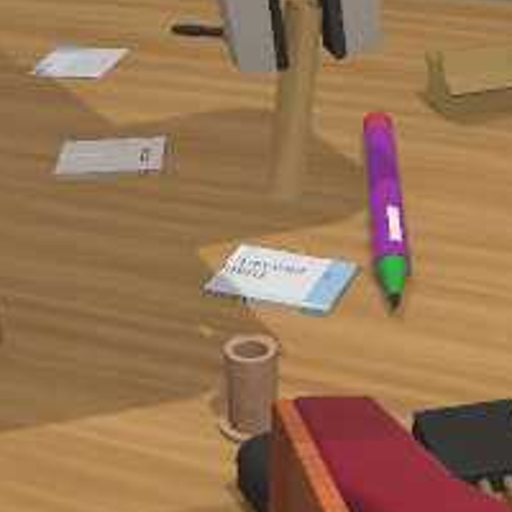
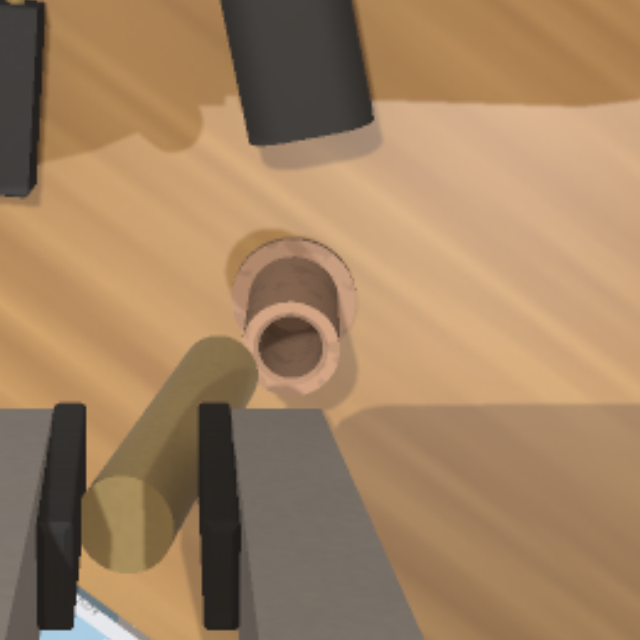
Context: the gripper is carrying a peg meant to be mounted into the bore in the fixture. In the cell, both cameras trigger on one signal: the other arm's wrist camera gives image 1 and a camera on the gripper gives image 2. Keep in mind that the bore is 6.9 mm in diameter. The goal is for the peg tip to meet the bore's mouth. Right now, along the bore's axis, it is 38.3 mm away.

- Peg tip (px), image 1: (284,191)
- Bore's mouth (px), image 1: (250,347)
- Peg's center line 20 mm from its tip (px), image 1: (295,87)
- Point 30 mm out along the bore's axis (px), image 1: (244,212)
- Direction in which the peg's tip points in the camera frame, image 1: [-0.03, 0.84, 0.55]
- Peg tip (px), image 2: (220,373)
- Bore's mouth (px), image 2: (290,349)
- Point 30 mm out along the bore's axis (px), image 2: (283,457)
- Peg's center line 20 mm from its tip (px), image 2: (171,450)
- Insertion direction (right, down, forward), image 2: [0.08, -0.16, 0.98]
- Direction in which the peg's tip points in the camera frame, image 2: [0.20, -0.11, 0.97]
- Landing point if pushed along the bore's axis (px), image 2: (241,251)
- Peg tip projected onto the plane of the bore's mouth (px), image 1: (289,371)

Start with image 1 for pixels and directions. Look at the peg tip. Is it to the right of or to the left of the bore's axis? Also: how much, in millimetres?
Right, 7.5 mm

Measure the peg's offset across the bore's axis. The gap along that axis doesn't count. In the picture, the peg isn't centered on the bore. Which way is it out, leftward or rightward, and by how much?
Rightward, 7.5 mm

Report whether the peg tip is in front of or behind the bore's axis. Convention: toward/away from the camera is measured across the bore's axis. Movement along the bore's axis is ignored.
In front

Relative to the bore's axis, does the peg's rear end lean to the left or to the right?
Right

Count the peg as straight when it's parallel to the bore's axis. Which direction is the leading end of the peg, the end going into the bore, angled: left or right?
left

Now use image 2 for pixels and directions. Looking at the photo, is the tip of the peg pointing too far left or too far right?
It's pointing too far right.

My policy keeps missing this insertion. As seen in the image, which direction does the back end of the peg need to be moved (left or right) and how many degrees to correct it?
Right, 7.1 degrees

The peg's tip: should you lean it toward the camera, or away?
toward

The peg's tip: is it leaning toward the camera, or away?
away
